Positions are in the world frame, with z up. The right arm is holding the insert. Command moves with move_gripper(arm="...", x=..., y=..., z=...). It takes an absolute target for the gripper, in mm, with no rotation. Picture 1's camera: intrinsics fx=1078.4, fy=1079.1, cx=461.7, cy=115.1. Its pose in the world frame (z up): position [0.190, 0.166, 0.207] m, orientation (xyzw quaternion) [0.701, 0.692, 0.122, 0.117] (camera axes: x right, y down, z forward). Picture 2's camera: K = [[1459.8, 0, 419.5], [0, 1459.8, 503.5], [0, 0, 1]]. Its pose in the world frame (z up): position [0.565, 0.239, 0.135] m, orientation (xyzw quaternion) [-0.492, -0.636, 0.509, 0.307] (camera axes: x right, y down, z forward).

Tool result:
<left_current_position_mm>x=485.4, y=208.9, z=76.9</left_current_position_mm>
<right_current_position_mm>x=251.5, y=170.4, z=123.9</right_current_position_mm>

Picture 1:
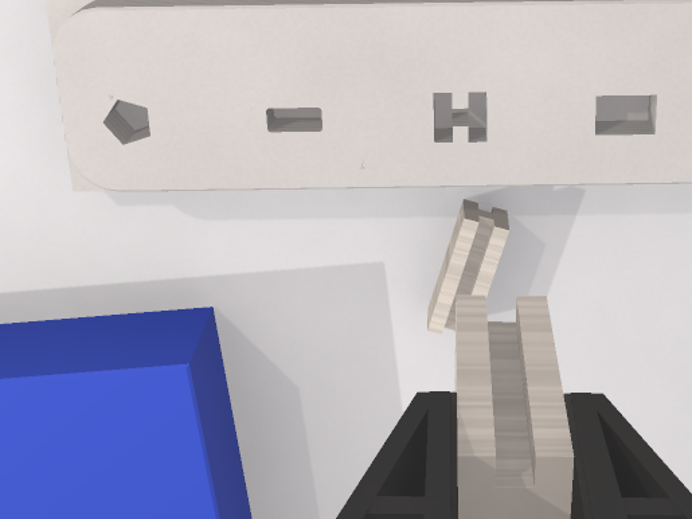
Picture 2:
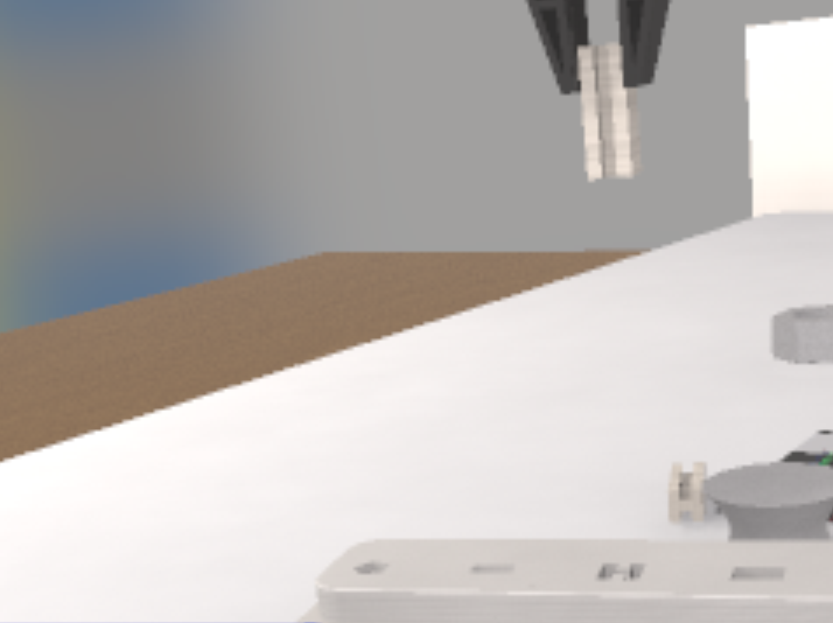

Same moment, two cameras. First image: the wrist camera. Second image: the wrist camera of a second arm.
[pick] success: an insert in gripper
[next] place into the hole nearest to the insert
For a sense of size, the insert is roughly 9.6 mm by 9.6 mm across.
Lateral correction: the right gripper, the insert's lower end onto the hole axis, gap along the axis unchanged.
move_gripper(arm="right", x=258.1, y=166.8, z=123.9)

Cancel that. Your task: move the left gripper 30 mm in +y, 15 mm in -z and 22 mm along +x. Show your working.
Now at x=485.4, y=208.9, z=76.9
Move by x=22.0, y=30.0, z=-15.0
x: 485.4 + 22.0 = 507.4
y: 208.9 + 30.0 = 238.9
z: 76.9 - 15.0 = 61.9
Answer: move_gripper(arm="left", x=507.4, y=238.9, z=61.9)
